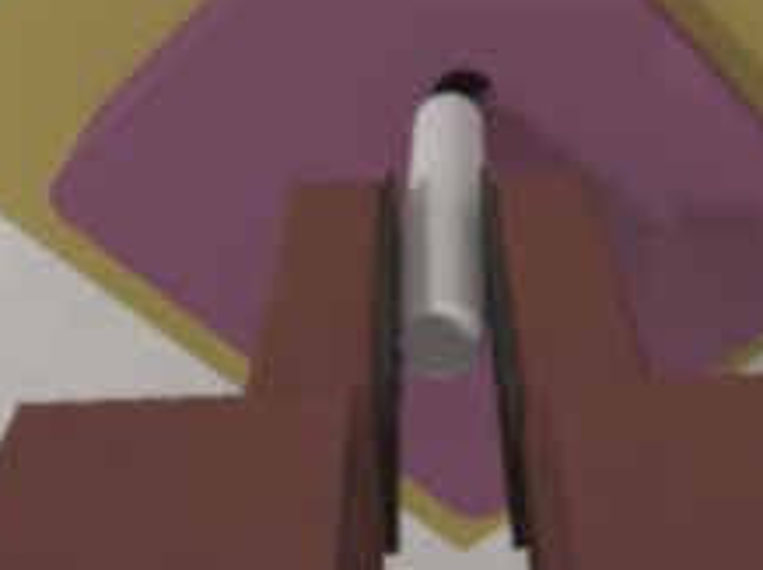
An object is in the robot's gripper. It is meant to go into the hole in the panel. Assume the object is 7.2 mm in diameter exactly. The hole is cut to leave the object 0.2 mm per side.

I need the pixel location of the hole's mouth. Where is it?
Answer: (463, 99)
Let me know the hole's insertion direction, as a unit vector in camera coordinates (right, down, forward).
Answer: [0.00, -0.45, 0.90]
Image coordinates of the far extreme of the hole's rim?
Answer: (465, 128)
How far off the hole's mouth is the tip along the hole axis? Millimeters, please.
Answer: 5.3 mm
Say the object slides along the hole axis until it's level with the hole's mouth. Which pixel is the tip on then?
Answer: (447, 100)
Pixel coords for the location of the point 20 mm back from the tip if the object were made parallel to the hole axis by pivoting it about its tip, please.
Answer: (456, 222)
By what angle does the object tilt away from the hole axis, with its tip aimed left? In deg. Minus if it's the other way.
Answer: -3
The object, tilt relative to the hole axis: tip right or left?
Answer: Right
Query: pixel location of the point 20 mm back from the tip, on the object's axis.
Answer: (444, 222)
